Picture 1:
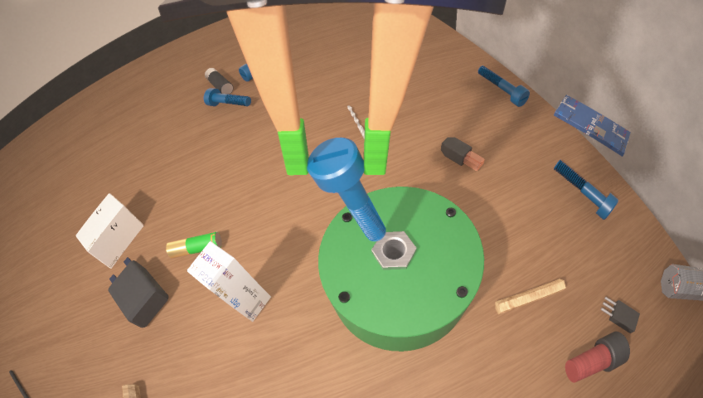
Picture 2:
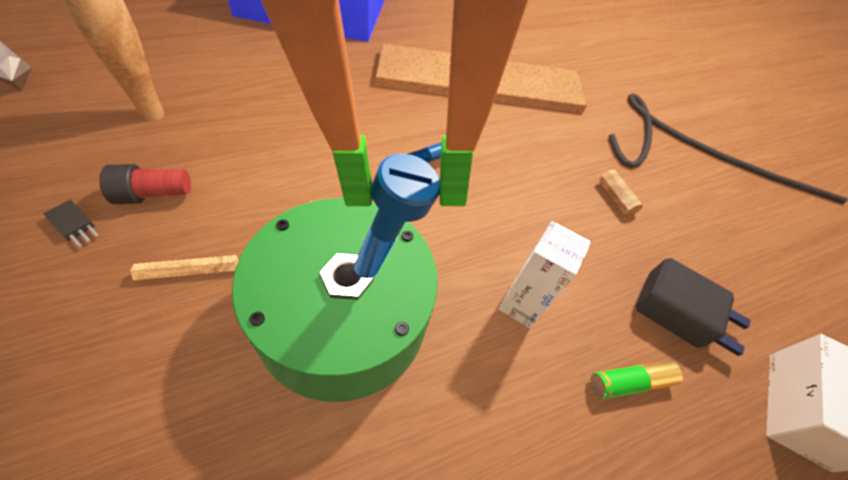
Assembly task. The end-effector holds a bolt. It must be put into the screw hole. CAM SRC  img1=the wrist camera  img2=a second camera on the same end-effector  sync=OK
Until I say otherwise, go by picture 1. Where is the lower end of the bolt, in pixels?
(376, 232)
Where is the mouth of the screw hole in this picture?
(393, 248)
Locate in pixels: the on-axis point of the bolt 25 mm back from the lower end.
(362, 208)
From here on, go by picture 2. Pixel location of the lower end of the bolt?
(366, 267)
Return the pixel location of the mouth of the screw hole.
(347, 274)
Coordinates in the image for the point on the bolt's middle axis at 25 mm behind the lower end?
(379, 239)
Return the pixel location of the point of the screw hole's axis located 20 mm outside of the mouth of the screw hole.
(345, 252)
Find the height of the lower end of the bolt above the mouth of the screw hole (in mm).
14
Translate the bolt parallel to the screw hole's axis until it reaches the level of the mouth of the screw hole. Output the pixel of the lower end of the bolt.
(365, 281)
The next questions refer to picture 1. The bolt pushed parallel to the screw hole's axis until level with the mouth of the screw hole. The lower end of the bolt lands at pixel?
(377, 243)
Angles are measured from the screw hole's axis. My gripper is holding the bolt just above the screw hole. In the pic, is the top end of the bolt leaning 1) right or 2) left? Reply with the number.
2
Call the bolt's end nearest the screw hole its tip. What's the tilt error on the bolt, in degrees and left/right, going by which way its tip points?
13° right
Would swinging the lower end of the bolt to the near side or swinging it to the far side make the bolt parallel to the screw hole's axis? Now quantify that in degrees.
1° to the far side
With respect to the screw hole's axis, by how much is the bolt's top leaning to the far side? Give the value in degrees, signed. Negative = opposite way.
+1
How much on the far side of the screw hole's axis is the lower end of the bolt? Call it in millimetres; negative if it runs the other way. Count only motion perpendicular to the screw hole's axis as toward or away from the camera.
+4
